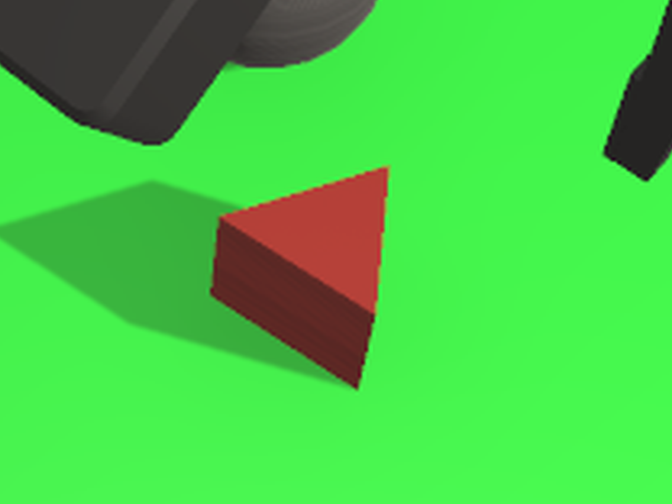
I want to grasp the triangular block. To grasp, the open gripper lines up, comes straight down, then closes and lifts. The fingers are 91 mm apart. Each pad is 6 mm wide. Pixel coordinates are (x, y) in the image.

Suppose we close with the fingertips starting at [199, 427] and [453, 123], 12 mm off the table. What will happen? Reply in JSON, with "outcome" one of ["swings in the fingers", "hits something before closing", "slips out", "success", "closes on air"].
{"outcome": "success"}
